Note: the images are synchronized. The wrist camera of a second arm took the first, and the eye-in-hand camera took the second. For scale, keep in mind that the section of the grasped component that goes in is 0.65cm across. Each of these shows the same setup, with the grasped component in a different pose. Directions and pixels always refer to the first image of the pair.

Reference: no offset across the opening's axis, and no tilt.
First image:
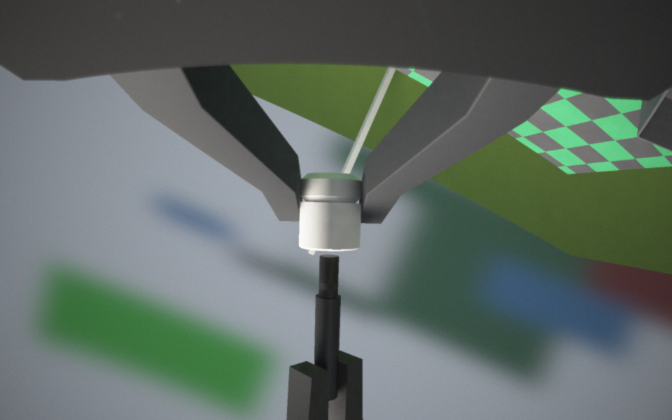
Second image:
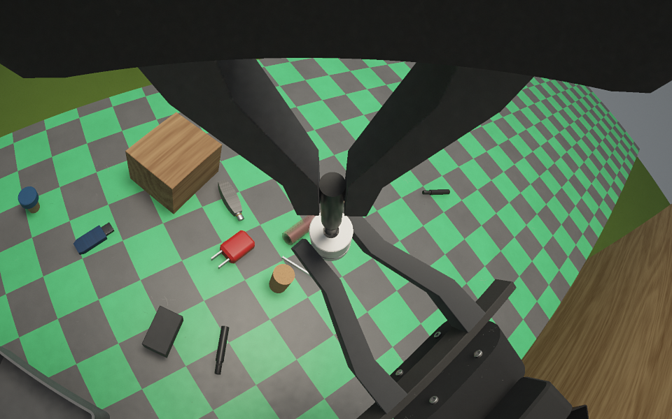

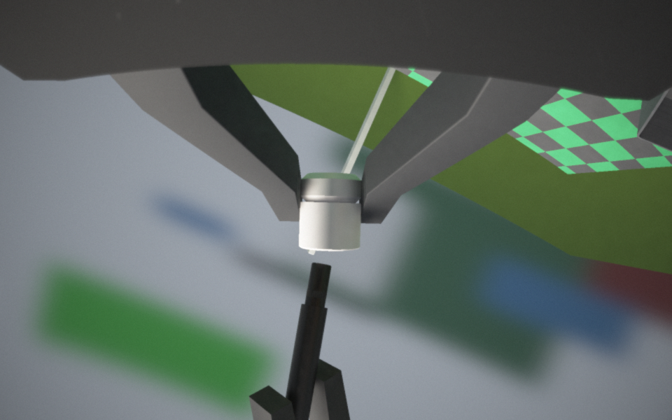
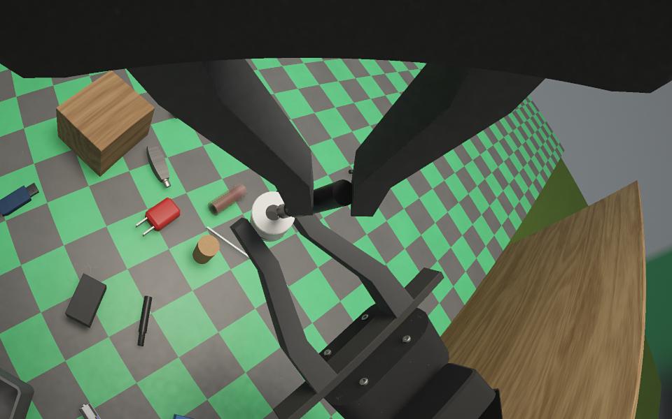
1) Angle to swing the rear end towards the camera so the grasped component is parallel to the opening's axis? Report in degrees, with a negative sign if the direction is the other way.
-15
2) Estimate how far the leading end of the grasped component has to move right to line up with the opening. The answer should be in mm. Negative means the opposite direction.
2.4
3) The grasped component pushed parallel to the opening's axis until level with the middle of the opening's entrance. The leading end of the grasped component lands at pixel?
[322, 248]

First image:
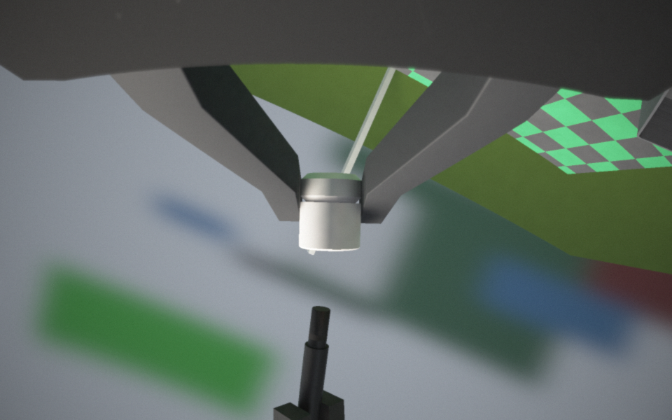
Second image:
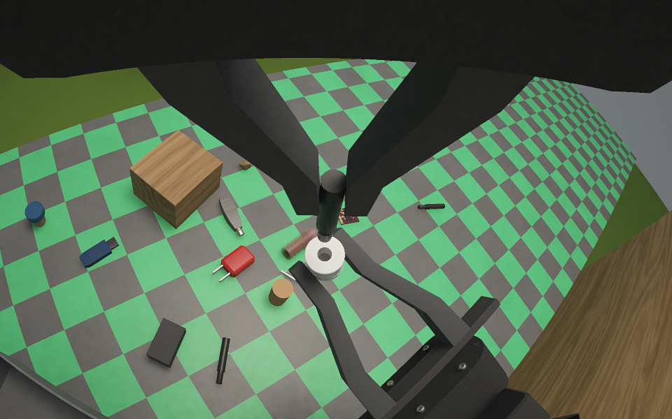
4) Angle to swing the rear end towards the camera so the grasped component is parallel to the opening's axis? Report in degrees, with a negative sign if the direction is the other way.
0
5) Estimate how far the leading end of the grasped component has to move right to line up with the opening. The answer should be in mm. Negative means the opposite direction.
2.2
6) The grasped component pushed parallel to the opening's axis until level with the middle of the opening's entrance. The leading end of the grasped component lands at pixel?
[322, 246]

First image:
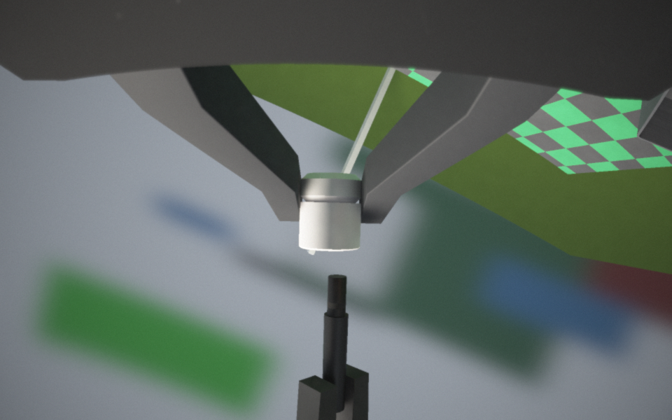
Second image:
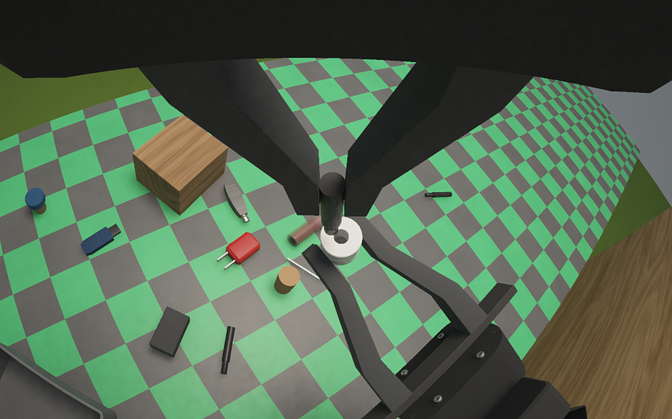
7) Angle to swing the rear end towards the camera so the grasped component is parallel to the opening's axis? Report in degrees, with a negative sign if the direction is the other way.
0
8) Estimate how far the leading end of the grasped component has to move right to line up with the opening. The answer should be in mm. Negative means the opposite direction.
-2.9
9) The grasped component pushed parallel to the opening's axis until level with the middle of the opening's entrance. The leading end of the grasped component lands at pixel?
[338, 246]

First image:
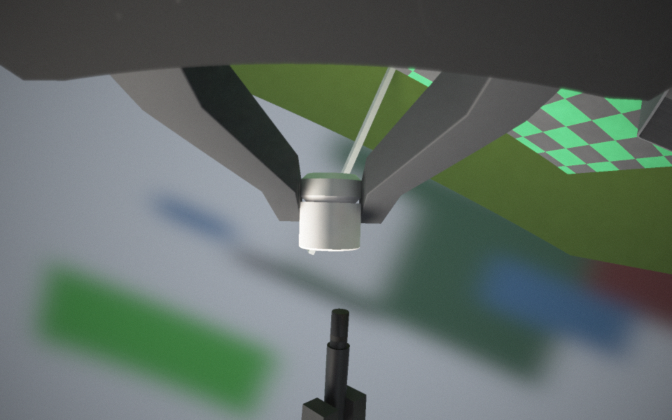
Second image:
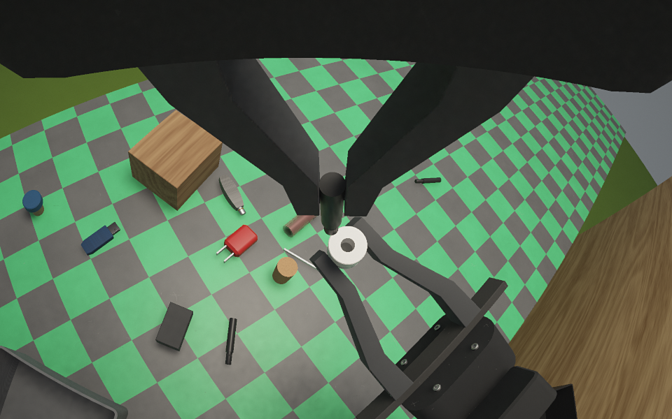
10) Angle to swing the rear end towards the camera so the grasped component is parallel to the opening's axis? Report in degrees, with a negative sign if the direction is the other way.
4
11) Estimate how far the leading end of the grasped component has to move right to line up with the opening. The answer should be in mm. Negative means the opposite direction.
-4.4
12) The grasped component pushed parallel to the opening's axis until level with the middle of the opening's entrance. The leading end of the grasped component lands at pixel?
[342, 244]

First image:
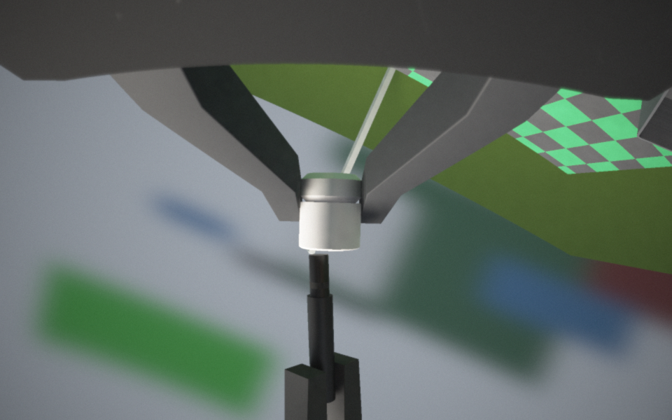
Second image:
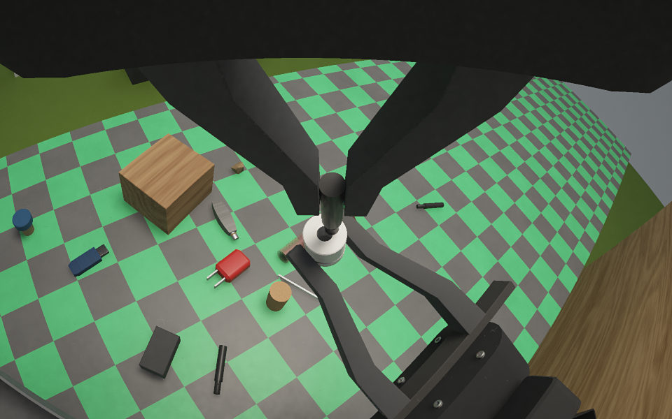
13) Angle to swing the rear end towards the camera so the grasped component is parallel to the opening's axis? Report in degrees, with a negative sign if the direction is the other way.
-3
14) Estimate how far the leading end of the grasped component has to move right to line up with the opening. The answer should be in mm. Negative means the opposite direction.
3.5
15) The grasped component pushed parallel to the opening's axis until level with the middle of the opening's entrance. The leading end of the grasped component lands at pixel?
[318, 247]
